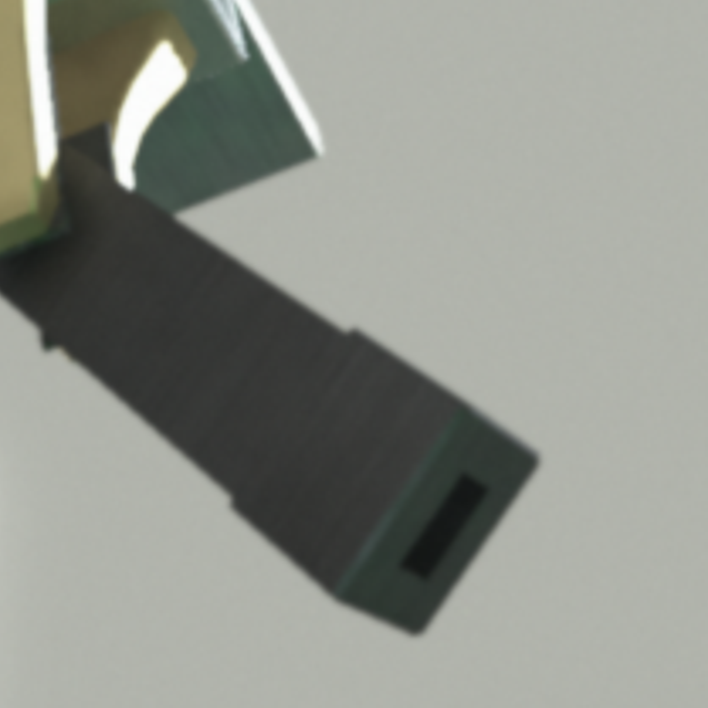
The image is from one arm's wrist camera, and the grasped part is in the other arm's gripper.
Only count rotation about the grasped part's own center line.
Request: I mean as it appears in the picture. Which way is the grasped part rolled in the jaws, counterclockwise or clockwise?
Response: Counterclockwise
